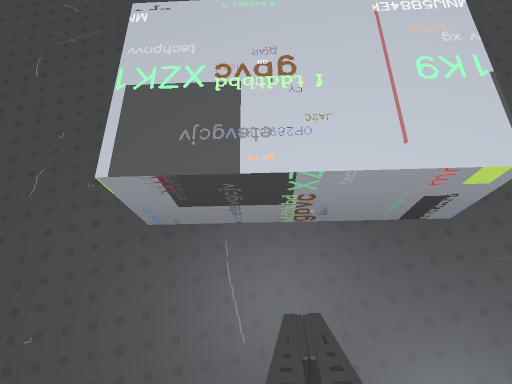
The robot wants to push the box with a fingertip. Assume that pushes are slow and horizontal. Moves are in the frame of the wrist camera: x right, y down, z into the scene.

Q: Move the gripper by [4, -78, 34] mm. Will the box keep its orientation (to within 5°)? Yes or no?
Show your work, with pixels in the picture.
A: The push goes from [301, 328] to [298, 116].
In the picture, it goes mostly up.
The center of mass is at [295, 113].
The push's line passes through the center of mass.
Pushing up, through the center of mass, slides it with almost no turn.
Answer: Yes

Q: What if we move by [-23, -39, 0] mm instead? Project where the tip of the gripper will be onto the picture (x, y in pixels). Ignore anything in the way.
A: [231, 211]
